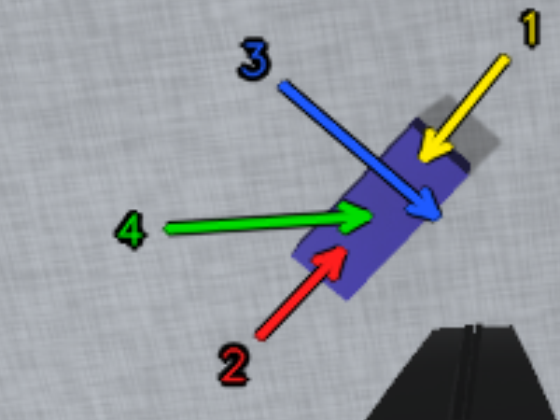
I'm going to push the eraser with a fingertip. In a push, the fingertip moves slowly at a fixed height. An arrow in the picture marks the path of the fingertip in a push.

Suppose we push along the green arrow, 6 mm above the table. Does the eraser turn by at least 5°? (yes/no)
yes
